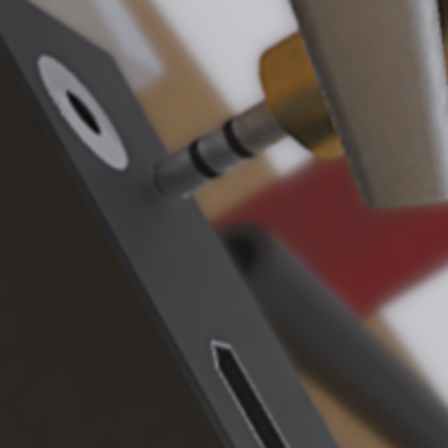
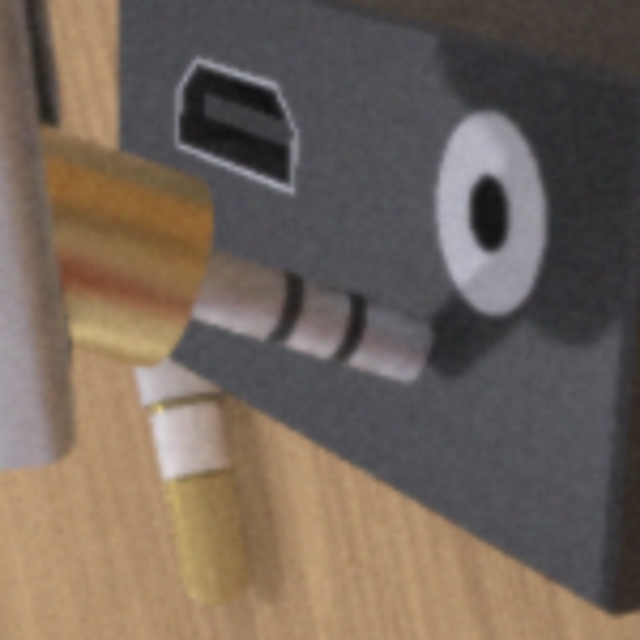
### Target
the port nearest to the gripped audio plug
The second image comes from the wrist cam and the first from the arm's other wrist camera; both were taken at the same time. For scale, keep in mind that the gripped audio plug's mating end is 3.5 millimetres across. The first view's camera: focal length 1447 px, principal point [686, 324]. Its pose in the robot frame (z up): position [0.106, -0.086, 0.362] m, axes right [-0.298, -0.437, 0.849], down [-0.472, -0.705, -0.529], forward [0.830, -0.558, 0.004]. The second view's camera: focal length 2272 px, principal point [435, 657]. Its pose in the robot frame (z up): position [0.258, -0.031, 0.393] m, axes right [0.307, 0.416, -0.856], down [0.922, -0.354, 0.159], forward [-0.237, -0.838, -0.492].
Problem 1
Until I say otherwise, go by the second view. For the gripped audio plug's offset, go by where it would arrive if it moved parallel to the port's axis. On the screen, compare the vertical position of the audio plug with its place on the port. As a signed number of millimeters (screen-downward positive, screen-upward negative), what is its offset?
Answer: +6.4 mm
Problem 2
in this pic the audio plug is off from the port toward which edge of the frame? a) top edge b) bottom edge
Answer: b
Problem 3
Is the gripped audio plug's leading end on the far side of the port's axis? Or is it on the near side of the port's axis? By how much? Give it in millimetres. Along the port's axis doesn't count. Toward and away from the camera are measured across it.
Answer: 6.4 mm to the far side
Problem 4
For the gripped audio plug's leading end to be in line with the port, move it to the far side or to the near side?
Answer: Near side
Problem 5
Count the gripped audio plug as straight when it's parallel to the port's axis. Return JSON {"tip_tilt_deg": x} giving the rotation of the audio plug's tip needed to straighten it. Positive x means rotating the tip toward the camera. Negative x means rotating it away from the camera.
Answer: {"tip_tilt_deg": -4}
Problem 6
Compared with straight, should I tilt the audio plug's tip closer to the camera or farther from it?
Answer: Farther from the camera.
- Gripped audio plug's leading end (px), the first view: [165, 182]
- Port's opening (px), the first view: [83, 113]
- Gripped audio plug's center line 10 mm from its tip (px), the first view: [262, 126]
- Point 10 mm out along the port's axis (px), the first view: [200, 41]
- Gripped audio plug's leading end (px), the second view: [423, 351]
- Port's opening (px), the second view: [489, 214]
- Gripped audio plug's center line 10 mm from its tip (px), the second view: [246, 296]
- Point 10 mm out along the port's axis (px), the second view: [305, 227]
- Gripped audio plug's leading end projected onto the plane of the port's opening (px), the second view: [433, 350]
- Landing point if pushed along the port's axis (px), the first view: [159, 186]
